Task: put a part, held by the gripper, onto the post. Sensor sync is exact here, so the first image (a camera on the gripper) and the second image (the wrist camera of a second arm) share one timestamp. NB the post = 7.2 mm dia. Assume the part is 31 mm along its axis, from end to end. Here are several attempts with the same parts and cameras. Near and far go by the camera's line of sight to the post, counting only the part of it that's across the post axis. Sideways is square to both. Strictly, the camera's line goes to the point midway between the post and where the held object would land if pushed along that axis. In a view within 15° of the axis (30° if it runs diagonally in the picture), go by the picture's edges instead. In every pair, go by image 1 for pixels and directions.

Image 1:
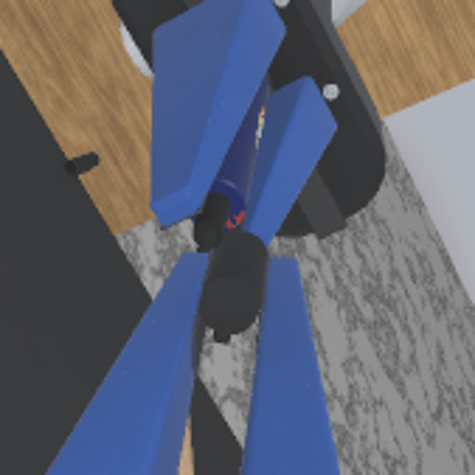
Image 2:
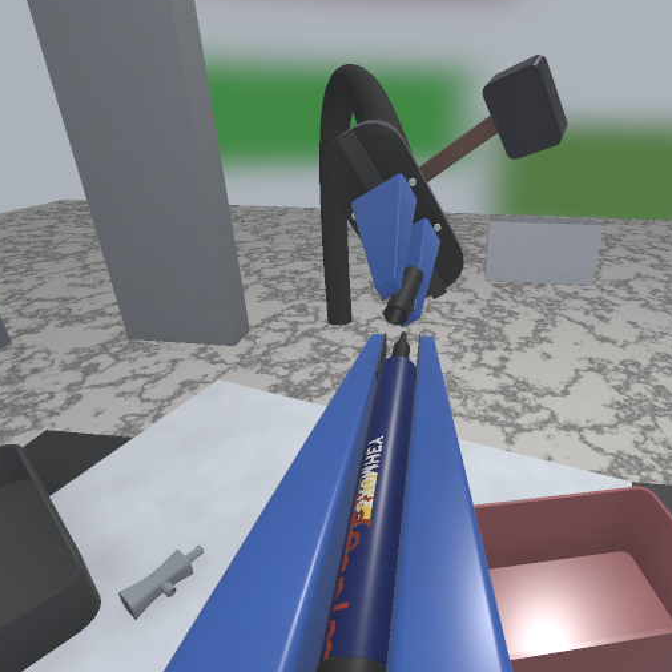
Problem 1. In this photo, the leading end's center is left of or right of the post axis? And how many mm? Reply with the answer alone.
Right, 8.0 mm
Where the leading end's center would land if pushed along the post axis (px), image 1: [243, 253]

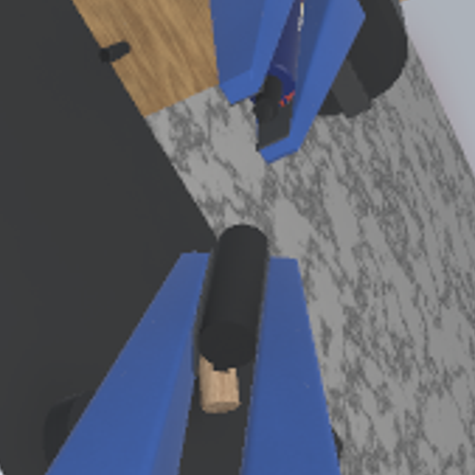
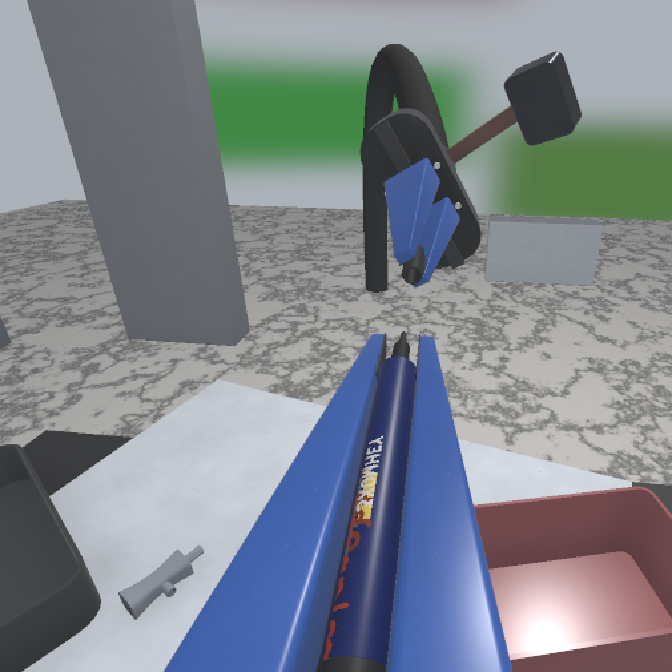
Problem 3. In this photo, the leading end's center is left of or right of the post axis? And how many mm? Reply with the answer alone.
0.0 mm
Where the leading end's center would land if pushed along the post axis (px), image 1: [263, 126]

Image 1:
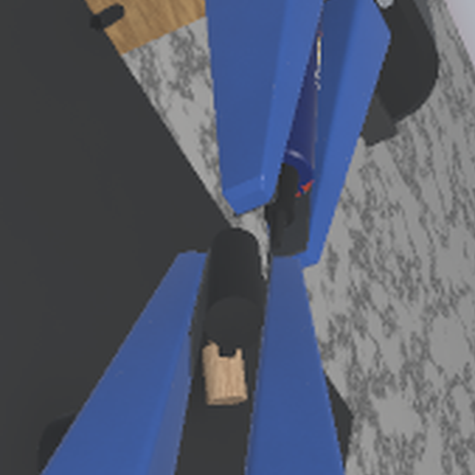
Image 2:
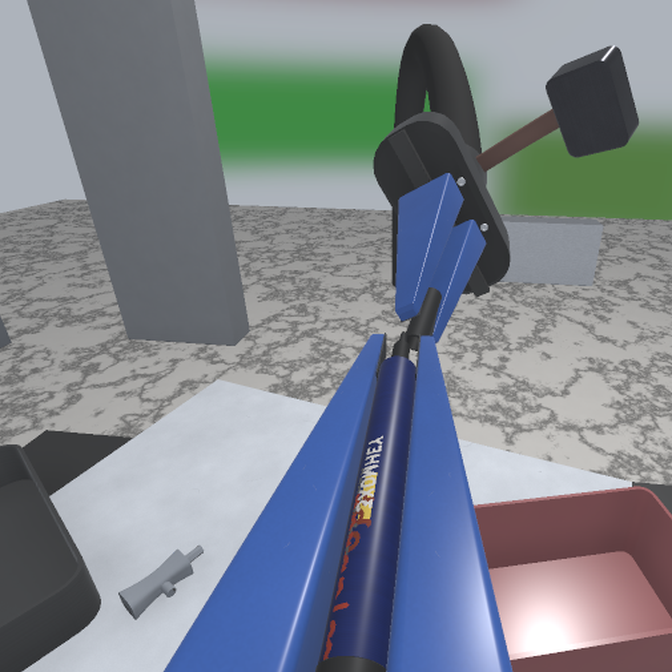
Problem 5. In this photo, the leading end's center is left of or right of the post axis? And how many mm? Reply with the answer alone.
Left, 8.0 mm
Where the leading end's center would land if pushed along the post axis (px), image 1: [236, 240]

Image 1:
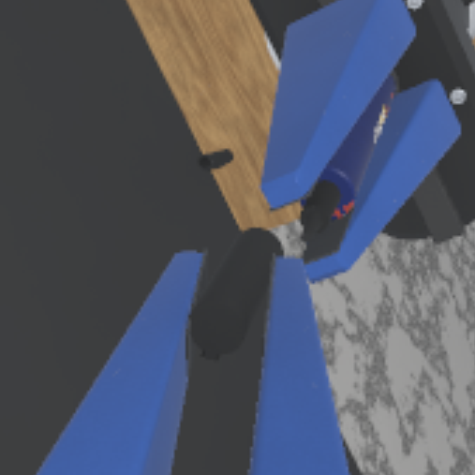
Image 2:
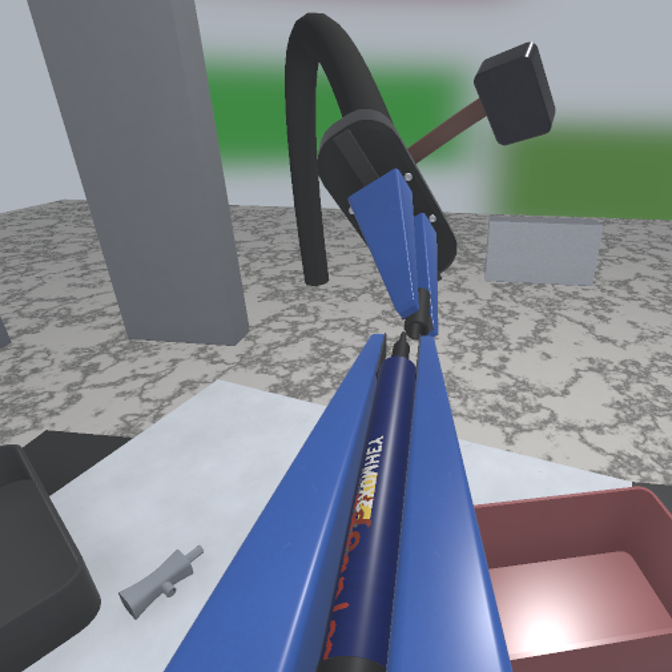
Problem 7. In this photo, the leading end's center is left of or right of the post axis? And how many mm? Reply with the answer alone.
Left, 7.4 mm
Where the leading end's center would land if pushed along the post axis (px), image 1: [271, 227]

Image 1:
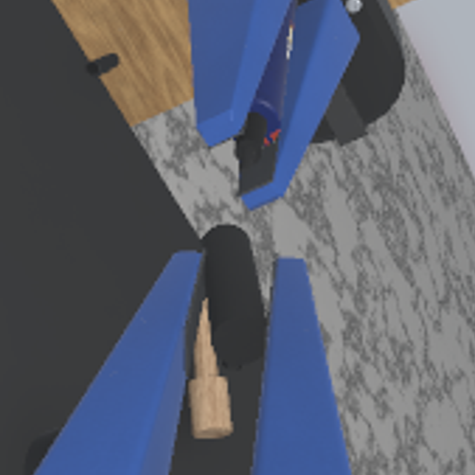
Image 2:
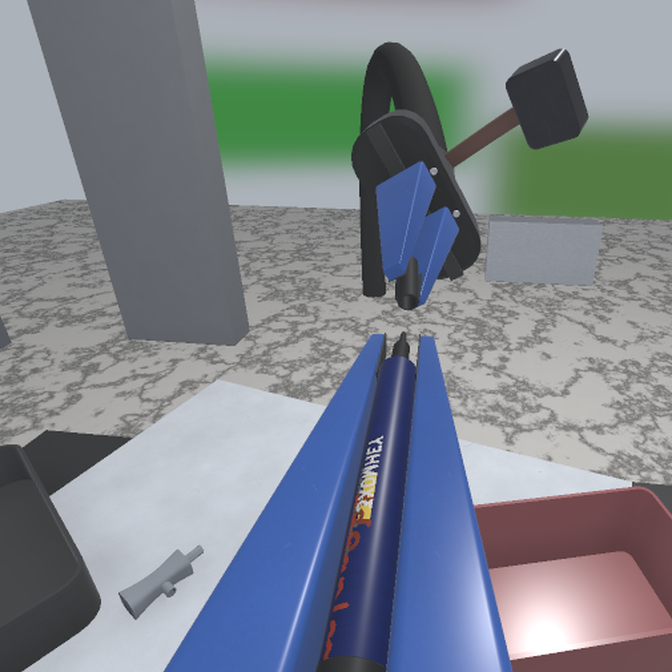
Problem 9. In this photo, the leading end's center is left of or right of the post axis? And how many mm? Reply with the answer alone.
Left, 1.0 mm
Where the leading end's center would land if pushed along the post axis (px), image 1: [238, 175]
